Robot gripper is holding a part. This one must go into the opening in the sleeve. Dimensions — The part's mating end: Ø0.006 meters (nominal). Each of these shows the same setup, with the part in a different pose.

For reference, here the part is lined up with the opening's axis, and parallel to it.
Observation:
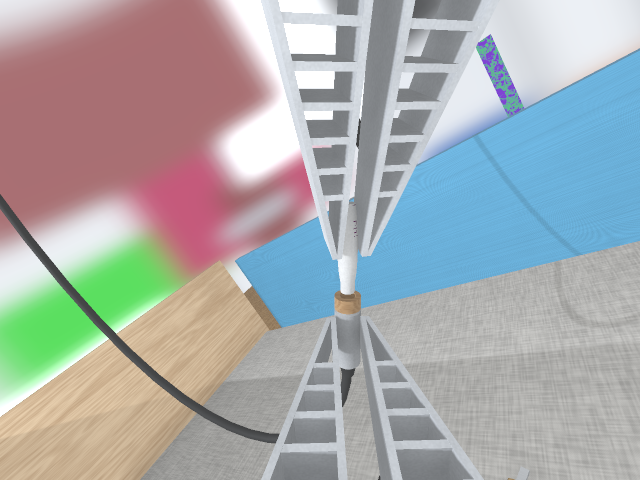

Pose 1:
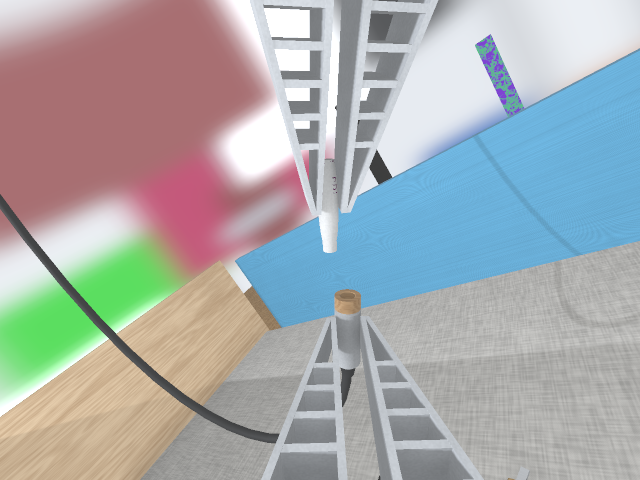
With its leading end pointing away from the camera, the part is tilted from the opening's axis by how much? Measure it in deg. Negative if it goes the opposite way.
+2
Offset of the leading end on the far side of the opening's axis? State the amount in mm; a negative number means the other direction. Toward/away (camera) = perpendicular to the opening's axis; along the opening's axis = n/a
+6.6
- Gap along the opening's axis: 18.1 mm

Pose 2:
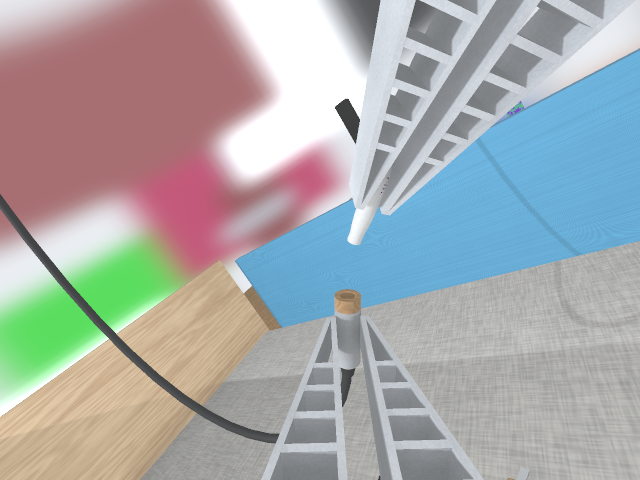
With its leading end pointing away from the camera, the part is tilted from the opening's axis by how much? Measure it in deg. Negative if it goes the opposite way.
+7
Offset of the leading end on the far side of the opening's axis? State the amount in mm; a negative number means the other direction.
+10.7
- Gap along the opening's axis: 20.6 mm

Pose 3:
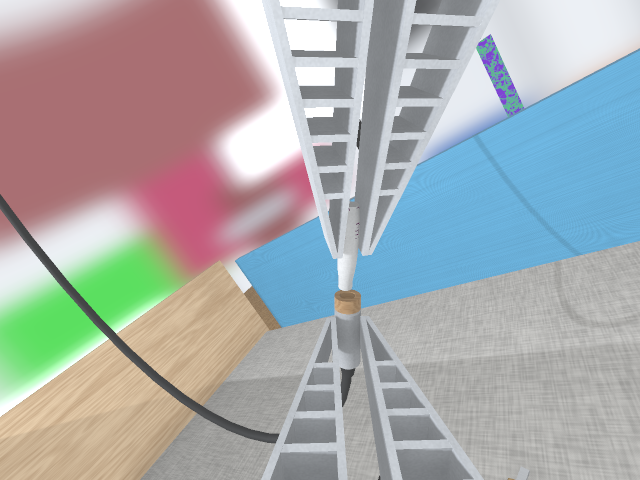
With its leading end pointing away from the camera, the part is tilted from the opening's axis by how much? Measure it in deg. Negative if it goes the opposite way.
+10
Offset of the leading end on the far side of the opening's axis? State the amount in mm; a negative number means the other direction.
+2.5
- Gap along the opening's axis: 2.7 mm

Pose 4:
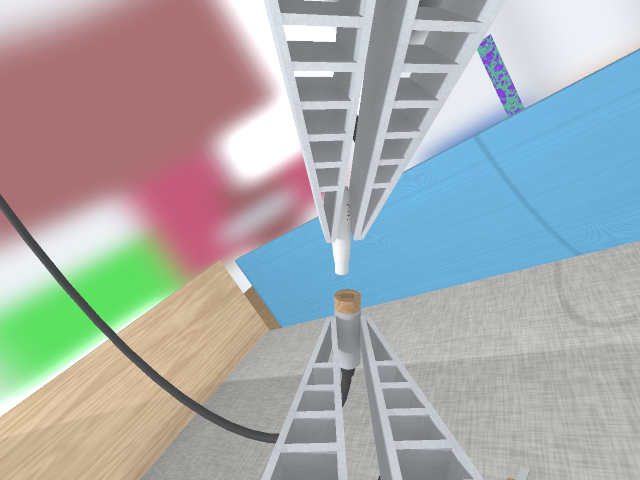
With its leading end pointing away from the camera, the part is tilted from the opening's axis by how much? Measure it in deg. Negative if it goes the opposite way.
+2
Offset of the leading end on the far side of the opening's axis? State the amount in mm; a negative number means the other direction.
+8.6
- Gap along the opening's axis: 6.9 mm

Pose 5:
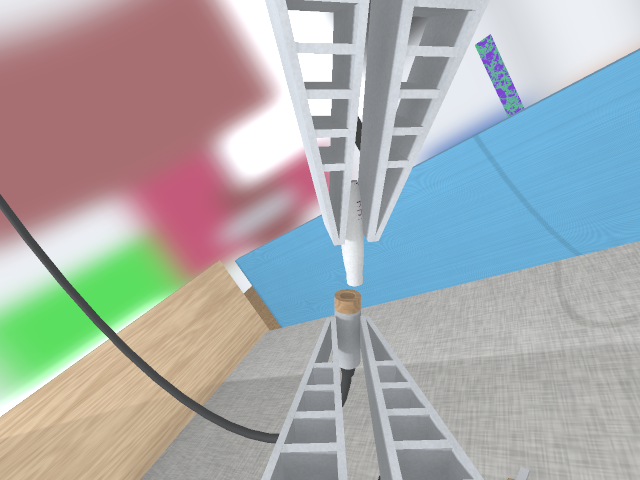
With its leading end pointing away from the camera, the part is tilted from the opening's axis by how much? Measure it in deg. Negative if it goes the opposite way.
+1
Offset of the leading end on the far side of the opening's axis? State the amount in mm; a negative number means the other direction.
-12.1
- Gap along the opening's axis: 11.7 mm

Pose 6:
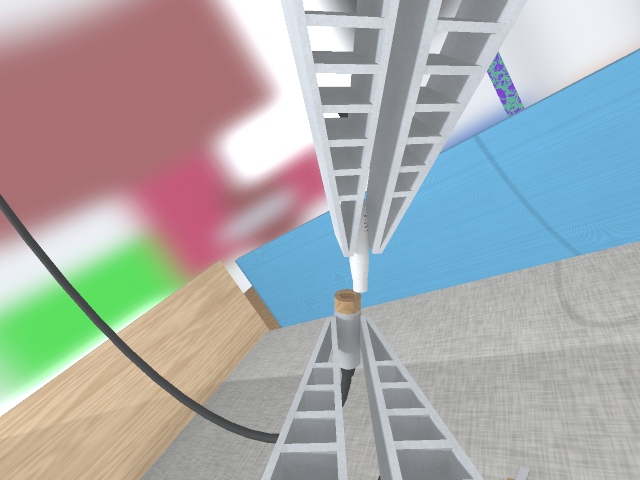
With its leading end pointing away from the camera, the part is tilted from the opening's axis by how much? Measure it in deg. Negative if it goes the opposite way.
-9
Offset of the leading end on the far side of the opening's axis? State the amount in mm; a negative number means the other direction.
-1.0
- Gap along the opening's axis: 3.0 mm

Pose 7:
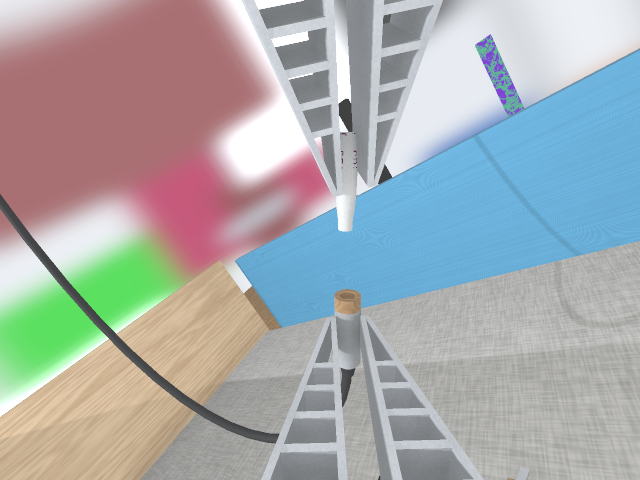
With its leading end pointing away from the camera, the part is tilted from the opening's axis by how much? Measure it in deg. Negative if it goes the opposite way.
+1
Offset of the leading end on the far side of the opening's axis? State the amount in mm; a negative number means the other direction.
+4.7
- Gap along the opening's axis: 27.9 mm
